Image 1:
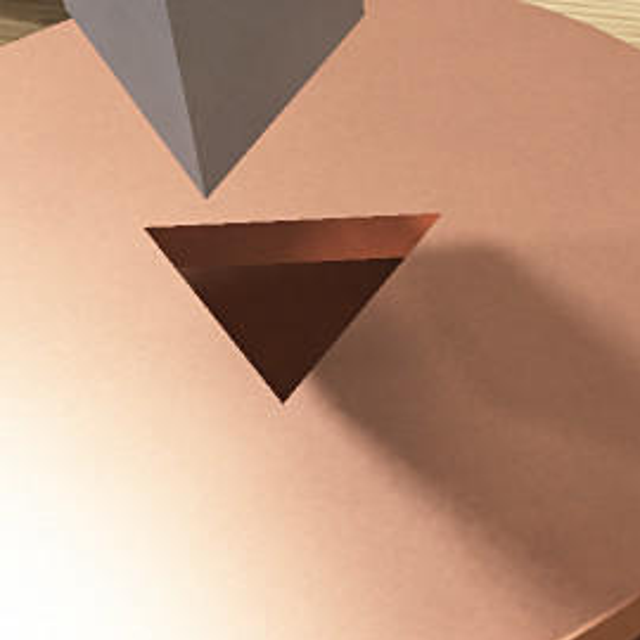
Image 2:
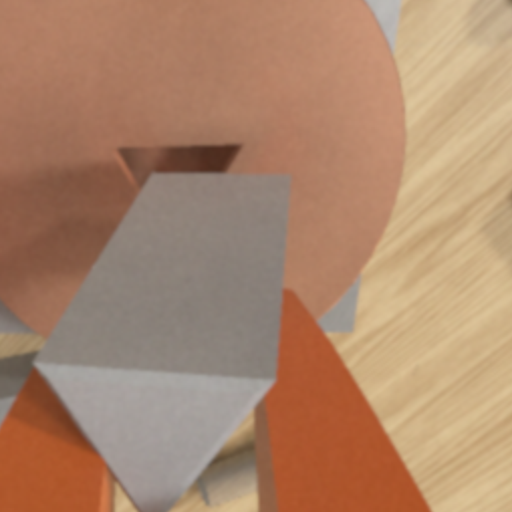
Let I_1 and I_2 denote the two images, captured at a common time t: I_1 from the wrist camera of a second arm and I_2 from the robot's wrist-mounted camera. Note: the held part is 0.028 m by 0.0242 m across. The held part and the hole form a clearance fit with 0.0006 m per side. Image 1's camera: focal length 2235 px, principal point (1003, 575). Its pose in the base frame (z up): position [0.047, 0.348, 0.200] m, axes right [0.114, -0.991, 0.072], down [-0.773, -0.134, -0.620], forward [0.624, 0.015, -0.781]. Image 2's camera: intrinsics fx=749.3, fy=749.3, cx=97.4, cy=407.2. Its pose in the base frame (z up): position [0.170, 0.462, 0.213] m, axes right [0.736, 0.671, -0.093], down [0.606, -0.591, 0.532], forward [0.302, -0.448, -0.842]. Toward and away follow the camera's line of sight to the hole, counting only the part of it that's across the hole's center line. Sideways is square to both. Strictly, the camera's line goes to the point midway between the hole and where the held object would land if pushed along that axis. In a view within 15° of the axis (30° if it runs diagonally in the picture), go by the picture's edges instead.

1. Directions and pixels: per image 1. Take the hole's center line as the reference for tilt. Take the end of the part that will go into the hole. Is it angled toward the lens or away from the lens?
Away from the lens

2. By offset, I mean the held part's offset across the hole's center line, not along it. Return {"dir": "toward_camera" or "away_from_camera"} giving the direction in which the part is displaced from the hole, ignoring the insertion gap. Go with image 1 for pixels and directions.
{"dir": "away_from_camera"}

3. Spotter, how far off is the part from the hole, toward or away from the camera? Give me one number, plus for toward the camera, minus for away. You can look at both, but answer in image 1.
-8.9 mm

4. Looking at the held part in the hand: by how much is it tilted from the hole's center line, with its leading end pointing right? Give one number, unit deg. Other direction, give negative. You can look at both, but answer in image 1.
-2.7

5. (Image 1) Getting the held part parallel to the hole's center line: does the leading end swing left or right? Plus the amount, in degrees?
Right, 2.7 degrees

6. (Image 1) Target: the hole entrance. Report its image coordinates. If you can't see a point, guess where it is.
(290, 278)

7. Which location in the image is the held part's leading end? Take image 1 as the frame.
(215, 81)

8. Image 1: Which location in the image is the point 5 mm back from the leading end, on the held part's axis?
(208, 43)

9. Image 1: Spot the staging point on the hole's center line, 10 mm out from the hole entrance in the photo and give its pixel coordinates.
(272, 204)

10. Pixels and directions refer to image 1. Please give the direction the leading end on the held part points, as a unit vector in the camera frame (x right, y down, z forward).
[-0.16, 0.53, 0.83]

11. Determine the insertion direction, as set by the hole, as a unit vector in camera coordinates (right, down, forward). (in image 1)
[-0.07, 0.62, 0.78]

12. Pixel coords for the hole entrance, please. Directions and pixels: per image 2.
(176, 184)

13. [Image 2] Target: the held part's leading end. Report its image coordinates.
(219, 211)

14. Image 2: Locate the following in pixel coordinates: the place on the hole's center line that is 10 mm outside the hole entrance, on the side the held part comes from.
(175, 197)

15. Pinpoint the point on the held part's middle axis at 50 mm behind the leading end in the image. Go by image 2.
(187, 311)

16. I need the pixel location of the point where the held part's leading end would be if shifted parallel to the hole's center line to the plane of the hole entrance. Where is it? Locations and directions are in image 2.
(216, 185)

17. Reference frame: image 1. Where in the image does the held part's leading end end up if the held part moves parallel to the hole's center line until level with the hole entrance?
(252, 225)
